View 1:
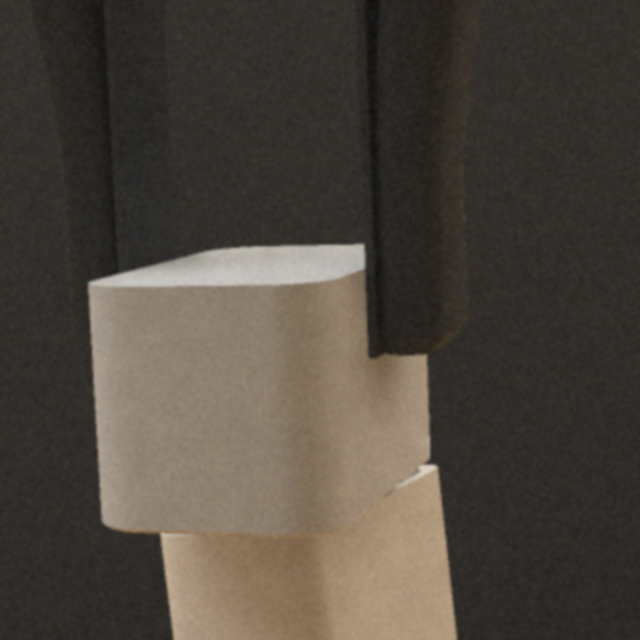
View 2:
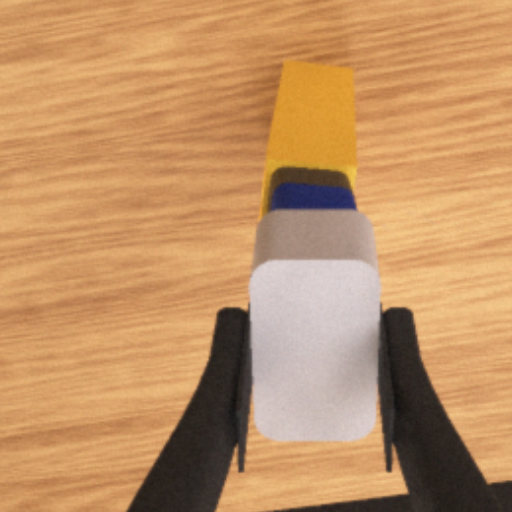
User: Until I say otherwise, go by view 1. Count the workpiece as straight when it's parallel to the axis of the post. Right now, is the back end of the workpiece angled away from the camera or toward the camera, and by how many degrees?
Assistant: Toward the camera, 2 degrees

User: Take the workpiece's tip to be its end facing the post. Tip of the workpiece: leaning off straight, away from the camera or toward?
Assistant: Away

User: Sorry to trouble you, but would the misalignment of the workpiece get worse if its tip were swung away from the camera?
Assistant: Yes

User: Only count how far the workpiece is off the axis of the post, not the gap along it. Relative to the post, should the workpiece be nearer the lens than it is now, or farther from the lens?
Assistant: Farther

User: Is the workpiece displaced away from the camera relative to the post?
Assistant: No

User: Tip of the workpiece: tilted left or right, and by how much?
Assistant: Left by 4°

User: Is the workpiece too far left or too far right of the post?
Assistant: left

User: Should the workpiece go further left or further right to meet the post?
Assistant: right

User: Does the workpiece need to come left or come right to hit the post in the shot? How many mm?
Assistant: Right, 2.9 mm
